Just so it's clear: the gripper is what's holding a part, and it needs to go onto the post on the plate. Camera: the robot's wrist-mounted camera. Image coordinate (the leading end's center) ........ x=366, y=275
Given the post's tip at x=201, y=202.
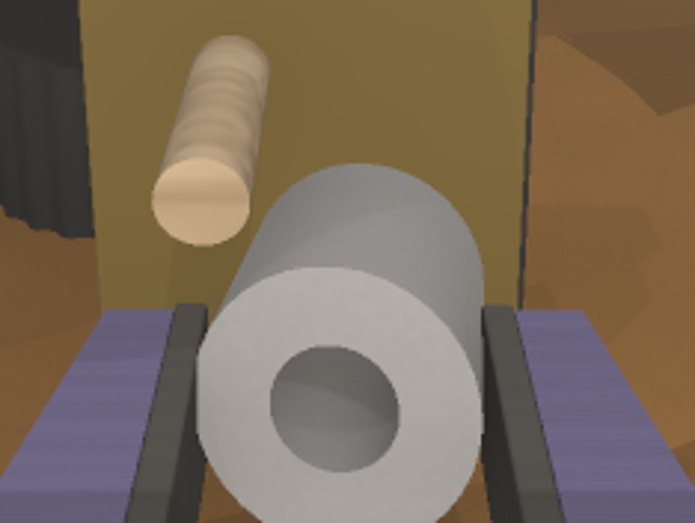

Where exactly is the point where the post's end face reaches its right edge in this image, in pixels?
x=249, y=206
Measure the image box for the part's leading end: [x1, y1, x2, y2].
[254, 162, 482, 387]
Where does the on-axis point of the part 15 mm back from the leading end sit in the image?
x=342, y=376
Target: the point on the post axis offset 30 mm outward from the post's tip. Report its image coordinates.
x=133, y=497
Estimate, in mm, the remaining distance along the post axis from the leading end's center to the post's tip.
2.4 mm
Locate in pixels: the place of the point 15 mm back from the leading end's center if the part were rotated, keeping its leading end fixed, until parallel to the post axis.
x=371, y=411
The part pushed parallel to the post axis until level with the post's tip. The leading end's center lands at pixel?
x=365, y=258
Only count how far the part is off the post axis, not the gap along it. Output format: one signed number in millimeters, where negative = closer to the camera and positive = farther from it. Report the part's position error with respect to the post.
4.2
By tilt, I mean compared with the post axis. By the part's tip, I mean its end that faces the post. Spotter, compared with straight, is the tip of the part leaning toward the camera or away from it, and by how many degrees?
Away from the camera, 9°
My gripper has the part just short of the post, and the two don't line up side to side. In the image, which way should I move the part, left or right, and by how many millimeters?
Left, 15.1 mm
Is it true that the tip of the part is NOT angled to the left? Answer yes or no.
yes
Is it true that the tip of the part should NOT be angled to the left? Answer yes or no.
no
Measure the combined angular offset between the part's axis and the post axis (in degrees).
13°
